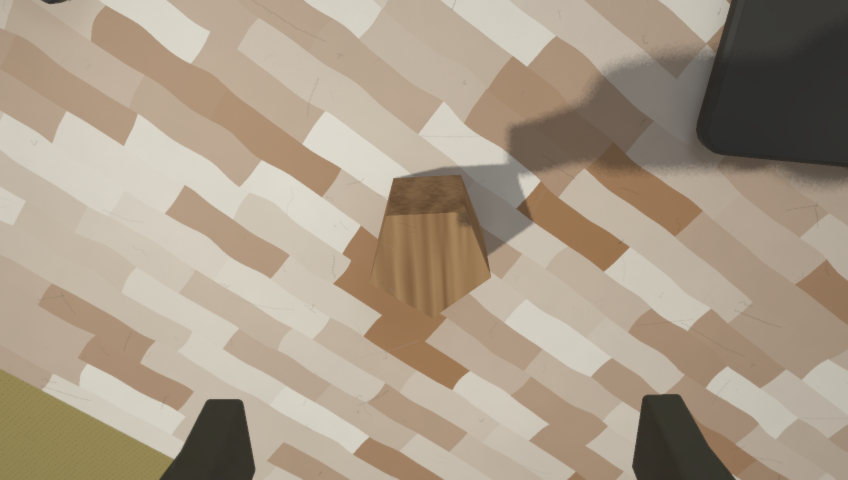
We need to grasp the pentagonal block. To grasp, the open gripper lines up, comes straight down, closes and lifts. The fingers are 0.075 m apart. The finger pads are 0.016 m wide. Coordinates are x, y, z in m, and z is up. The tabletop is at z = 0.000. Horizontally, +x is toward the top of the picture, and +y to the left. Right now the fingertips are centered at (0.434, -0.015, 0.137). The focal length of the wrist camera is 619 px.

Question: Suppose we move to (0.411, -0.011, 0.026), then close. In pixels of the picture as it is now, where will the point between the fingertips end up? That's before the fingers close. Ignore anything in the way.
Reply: (425, 271)

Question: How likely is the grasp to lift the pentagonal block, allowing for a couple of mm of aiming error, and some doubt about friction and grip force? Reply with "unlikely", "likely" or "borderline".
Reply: likely

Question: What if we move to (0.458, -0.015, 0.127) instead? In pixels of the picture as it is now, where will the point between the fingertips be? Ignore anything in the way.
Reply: (442, 298)

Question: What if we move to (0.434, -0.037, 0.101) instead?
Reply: (527, 331)
